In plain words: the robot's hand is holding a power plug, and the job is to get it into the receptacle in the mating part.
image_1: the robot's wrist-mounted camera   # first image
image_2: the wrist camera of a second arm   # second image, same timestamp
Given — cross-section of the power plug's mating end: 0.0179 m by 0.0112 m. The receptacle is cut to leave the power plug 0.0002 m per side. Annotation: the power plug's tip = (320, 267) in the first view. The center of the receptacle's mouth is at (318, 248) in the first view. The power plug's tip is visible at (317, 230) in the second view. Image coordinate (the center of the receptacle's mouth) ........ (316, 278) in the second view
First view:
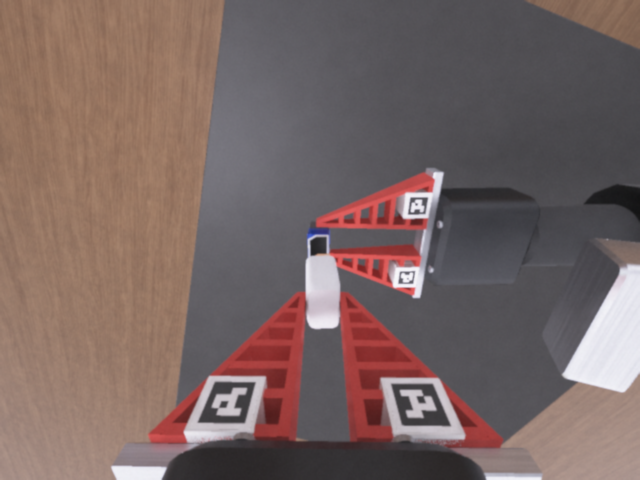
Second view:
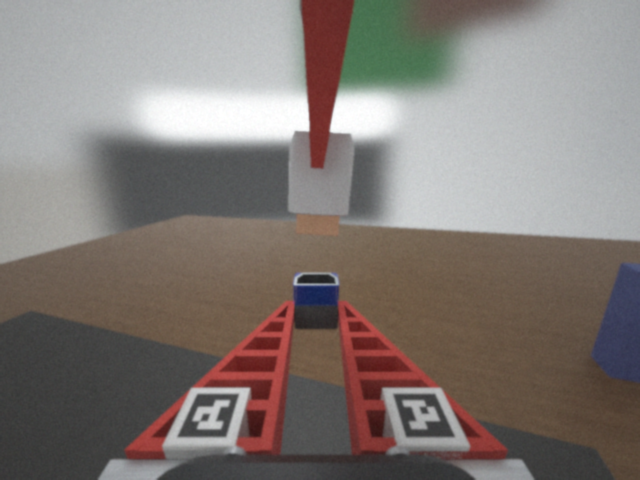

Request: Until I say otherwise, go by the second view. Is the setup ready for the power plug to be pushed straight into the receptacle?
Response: Not yet. Swing the power plug's rear end 3° left and 5° away from the camera, pivoting on its leading end. Move the power plug 2.6 mm away from the camera. Then push it straight in.
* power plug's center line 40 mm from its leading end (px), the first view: (323, 308)
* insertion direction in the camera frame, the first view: [0.06, -0.44, 0.90]
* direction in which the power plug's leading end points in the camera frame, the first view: [-0.02, -0.39, 0.92]
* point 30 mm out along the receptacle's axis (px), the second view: (316, 217)
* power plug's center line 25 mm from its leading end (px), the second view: (320, 173)
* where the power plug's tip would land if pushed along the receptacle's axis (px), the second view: (317, 281)
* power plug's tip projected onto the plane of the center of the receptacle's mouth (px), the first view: (322, 248)
